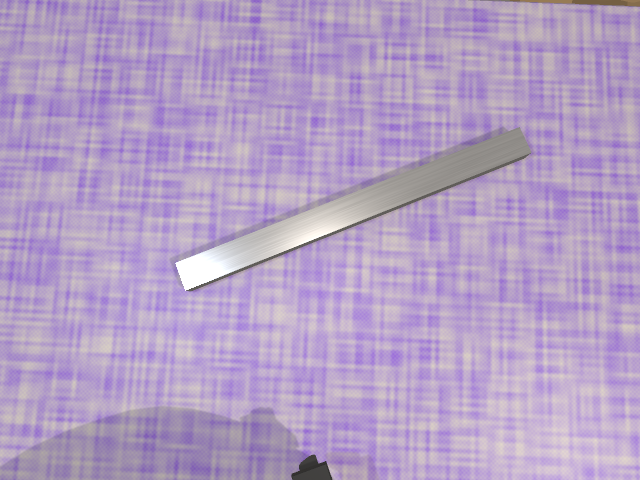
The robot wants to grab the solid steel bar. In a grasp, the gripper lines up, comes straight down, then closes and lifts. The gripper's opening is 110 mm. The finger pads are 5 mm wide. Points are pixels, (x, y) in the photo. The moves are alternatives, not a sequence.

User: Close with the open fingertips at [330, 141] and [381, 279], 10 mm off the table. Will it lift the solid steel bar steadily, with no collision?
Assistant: Yes.

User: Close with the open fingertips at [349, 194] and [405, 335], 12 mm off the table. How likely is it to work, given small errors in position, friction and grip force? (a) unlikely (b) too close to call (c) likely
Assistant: b

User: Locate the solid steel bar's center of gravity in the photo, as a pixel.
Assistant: [355, 209]

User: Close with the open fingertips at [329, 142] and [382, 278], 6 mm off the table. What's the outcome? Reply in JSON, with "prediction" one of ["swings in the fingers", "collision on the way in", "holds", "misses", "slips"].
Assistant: {"prediction": "holds"}

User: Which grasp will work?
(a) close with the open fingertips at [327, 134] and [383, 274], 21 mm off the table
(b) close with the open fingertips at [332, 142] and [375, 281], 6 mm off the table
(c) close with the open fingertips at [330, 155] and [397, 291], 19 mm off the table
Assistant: (b)

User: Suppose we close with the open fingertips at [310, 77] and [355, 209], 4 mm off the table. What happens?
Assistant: A finger hits the solid steel bar on the way in.

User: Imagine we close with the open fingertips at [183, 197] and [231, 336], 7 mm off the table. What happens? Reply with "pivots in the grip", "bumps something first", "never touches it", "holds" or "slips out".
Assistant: pivots in the grip
